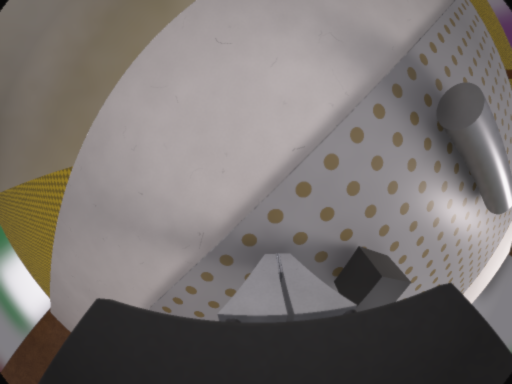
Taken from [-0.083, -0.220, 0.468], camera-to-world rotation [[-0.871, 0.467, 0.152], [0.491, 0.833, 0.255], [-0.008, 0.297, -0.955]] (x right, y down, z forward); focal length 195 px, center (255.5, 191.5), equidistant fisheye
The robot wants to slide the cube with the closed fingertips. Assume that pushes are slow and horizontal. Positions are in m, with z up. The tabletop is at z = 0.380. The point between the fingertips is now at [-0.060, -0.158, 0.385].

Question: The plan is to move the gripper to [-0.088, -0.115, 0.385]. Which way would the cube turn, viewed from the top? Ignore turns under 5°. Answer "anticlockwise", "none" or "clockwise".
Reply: anticlockwise

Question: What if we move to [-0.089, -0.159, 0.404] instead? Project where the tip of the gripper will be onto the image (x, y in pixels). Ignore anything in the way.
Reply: [337, 260]
